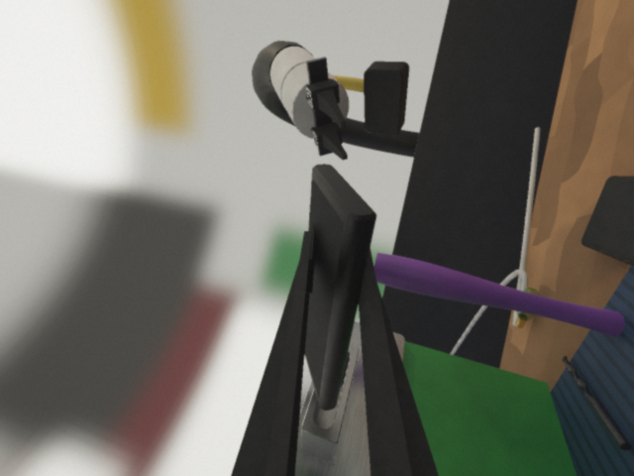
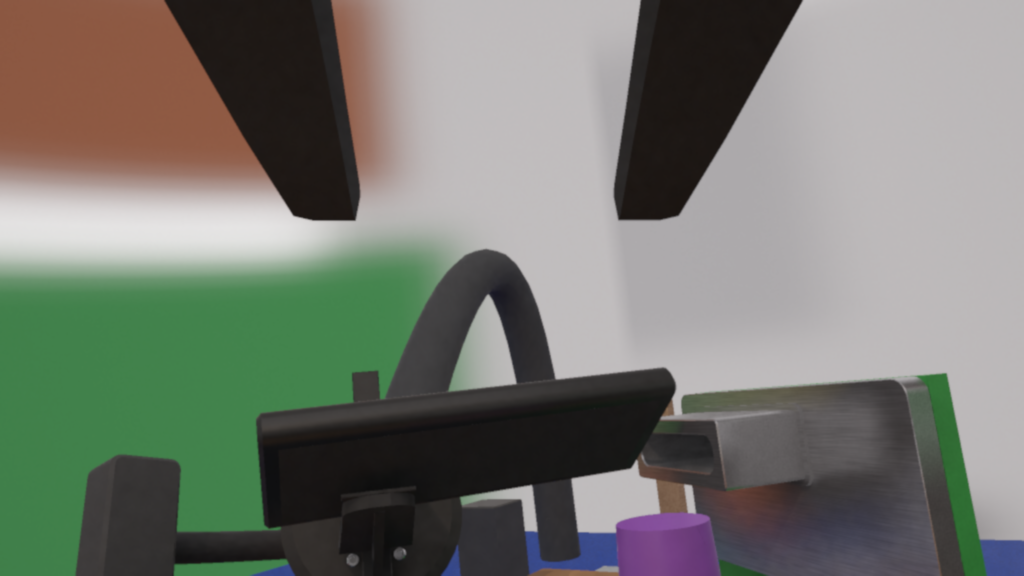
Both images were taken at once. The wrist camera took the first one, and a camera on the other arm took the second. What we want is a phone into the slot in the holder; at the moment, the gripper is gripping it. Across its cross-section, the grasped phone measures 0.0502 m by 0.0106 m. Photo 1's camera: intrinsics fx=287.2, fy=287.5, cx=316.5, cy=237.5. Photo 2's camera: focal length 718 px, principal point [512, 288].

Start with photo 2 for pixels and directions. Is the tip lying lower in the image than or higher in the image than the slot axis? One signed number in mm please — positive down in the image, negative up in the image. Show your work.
Tip at [648, 420], slot at [673, 451]
Gap along the axis ≈ 8.0 mm
Pushed straight in, it lands at [669, 417]
Its miss has a component of 33.7 px up in the image
Scale that way ≈ 3.01 px/mm
Offset = 33.7 / 3.01 = 11.2 mm
=> -11.2
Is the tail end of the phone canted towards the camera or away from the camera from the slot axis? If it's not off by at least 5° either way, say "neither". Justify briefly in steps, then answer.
If it were straight, the phone would be seen about 64° from end-on
It's seen about 61° from end-on
Its tail end leans 64 - 61 = 3° towards the camera, so its tip points away from the camera
=> neither
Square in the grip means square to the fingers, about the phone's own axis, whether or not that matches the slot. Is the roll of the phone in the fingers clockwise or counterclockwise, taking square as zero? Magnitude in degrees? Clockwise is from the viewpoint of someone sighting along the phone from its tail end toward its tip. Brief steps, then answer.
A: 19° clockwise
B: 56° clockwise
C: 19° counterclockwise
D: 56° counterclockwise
Across its tip, its midline runs from [644, 410] to [653, 430]
Square in the fingers, that would run from [645, 409] to [651, 431]
So it's rolled about 19° counterclockwise
=> C
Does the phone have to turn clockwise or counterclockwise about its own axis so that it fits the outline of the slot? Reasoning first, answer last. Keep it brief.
Across its tip, its midline runs from [644, 410] to [653, 430]
Matched to the slot, that would run from [646, 408] to [650, 432]
So it's rolled about 34° counterclockwise
=> clockwise
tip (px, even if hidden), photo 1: [317, 370]
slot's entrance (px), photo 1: [333, 384]
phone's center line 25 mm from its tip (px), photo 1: [320, 345]
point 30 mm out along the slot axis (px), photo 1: [337, 357]
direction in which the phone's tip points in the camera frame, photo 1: [-0.07, 0.83, 0.55]
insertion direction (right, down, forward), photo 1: [-0.04, 0.80, 0.60]
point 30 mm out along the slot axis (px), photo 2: [591, 462]
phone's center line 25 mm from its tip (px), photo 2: [581, 429]
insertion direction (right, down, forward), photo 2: [0.96, -0.06, 0.27]
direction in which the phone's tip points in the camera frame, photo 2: [0.94, -0.06, 0.33]
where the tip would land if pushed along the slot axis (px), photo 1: [316, 376]
